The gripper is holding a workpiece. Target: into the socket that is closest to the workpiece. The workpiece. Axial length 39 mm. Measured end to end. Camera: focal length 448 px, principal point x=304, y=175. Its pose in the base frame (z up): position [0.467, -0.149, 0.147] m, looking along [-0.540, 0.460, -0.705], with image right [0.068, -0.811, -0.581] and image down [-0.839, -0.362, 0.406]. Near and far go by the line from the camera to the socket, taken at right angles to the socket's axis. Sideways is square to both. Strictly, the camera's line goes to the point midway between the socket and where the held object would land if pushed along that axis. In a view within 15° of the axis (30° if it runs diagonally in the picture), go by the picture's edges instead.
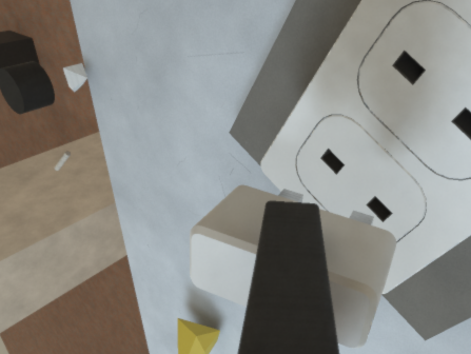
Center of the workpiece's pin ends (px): x=327, y=207
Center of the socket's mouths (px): x=355, y=185
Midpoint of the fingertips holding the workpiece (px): x=288, y=256
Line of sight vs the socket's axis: 41°
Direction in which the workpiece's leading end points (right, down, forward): [0.36, -0.42, 0.83]
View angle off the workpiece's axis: 35°
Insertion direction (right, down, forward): [0.58, -0.41, 0.70]
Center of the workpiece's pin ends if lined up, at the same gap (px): x=324, y=211

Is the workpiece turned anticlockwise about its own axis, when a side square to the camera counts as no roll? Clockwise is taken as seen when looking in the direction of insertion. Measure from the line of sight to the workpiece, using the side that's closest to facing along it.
Yes

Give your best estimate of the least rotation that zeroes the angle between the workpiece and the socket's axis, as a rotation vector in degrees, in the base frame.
[-14, -4, 0]

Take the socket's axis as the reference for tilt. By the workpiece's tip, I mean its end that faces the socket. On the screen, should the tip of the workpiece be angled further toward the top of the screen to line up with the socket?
No

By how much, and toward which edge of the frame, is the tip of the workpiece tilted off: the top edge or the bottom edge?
10° toward the top edge

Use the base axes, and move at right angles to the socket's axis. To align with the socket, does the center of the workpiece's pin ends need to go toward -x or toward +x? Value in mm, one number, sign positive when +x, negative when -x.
-2.0

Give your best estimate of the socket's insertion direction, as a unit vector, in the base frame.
[0.00, 0.00, -1.00]

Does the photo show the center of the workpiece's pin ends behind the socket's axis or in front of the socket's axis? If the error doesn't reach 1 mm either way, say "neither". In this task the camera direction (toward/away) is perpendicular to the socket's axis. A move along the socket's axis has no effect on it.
In front

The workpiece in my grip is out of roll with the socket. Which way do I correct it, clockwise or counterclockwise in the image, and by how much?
Clockwise, by 27°.

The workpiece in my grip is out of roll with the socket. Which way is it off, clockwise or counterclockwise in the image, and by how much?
Counterclockwise, by 27°.

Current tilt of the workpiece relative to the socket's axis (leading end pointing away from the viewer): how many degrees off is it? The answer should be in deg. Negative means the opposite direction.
11
